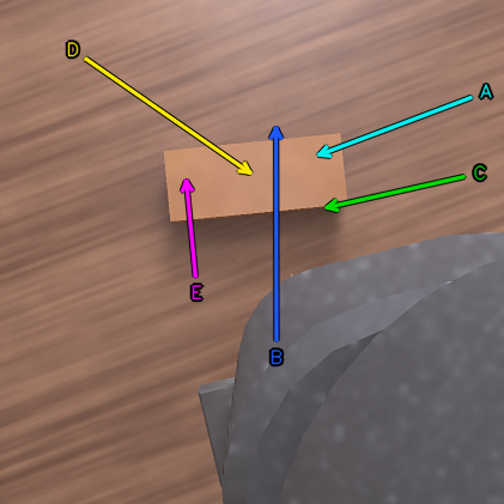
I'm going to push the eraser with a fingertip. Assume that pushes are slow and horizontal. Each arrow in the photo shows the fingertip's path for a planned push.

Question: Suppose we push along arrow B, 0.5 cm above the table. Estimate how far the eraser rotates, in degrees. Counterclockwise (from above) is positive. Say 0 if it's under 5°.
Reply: 45
